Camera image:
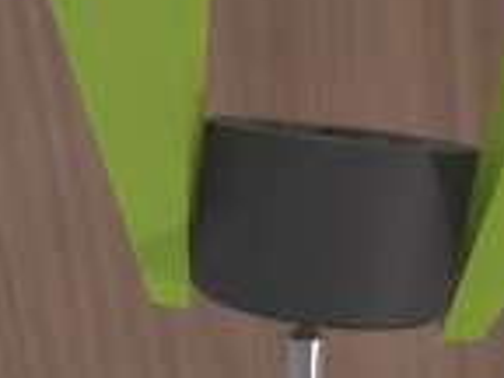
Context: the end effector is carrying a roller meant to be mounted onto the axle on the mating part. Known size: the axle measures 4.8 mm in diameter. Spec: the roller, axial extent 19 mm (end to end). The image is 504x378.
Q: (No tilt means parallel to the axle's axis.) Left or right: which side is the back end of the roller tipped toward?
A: Right
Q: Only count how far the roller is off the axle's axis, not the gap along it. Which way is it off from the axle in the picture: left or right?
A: Right
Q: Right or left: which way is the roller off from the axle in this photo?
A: It's off to the right.
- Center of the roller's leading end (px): (317,297)
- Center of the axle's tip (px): (305,327)
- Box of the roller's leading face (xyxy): [189, 268, 446, 333]
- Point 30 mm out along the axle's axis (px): (317,63)
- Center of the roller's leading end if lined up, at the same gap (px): (307,298)
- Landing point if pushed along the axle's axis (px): (315,327)
